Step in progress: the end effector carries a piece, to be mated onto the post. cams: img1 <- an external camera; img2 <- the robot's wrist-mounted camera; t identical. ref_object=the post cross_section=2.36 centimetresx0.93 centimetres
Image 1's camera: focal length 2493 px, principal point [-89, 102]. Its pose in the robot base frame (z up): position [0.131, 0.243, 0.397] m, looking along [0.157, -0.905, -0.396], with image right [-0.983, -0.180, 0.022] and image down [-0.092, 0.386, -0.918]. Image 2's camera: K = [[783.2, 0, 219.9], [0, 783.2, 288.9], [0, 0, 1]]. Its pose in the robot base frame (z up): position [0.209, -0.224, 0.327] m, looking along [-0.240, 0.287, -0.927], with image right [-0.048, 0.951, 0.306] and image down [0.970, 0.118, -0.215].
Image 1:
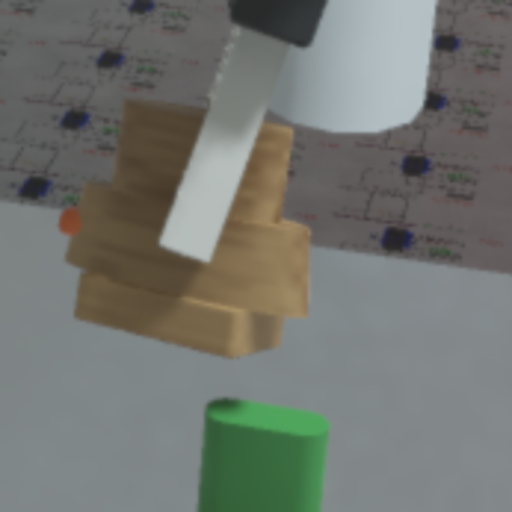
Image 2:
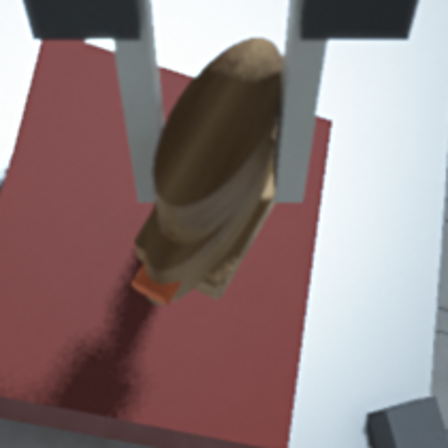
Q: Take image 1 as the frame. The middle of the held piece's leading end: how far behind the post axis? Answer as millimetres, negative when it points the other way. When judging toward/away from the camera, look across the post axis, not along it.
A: 7
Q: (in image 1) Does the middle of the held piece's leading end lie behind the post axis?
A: yes
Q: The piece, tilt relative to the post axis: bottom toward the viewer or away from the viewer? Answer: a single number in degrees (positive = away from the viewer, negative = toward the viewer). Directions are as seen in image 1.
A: -16.7
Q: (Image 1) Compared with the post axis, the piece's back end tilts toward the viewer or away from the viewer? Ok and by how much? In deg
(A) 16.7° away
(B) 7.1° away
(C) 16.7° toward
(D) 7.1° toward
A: A
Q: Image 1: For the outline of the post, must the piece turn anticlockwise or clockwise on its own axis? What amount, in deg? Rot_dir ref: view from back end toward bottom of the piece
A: 19.6° anticlockwise
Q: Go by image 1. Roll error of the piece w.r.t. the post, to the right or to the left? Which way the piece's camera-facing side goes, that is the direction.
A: left
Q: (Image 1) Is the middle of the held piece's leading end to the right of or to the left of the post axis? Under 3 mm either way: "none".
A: left
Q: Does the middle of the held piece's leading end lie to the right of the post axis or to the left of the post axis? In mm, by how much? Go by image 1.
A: 18 mm left
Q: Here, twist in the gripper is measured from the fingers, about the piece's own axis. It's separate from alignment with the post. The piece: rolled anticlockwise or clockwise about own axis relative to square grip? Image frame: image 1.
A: clockwise
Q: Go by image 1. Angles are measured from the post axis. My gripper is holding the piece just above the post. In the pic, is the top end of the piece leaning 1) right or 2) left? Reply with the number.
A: 1
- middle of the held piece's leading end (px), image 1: [176, 332]
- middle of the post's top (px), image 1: [266, 416]
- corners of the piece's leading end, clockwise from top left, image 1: [70, 317], [125, 307], [282, 346], [231, 359]
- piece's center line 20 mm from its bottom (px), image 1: [190, 230]
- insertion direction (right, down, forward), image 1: [-0.02, 0.92, 0.40]
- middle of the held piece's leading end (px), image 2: [215, 213]
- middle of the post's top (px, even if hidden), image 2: [230, 161]
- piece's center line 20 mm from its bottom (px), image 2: [217, 175]
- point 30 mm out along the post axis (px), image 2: [276, 108]
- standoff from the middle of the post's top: 12 mm
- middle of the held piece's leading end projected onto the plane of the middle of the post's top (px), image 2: [200, 229]
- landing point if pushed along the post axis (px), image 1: [172, 388]
